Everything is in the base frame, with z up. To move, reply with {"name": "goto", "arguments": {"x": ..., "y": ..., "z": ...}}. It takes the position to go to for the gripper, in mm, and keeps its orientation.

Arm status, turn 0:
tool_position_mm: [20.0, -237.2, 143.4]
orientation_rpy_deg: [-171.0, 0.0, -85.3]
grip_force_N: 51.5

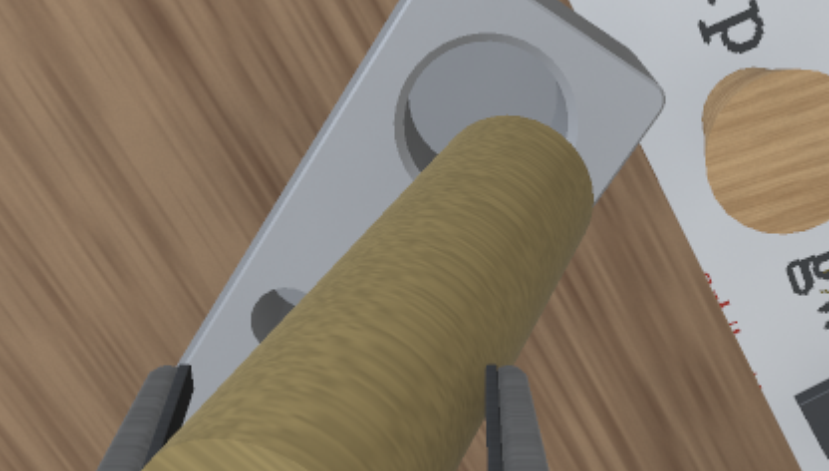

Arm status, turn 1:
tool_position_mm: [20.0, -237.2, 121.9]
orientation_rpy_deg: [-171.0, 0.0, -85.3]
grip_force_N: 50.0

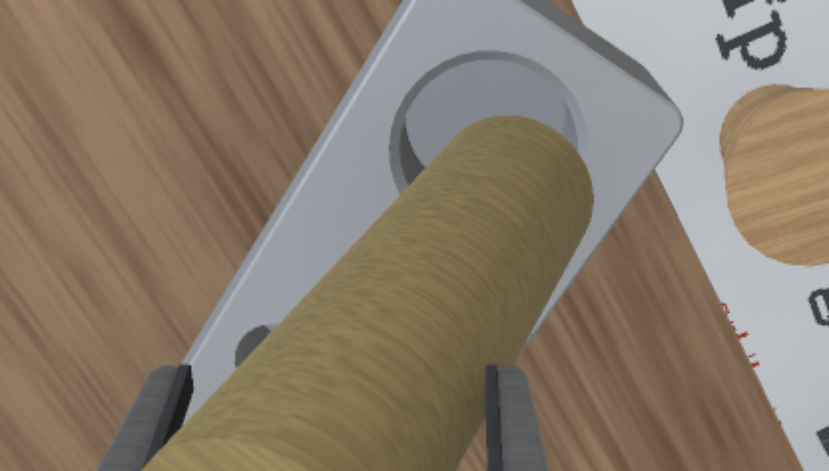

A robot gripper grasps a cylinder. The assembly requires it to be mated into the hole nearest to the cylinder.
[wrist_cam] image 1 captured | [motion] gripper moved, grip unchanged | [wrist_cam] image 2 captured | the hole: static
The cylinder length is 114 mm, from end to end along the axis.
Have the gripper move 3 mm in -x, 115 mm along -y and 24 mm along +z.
{"name": "goto", "arguments": {"x": 17.0, "y": -352.2, "z": 145.9}}
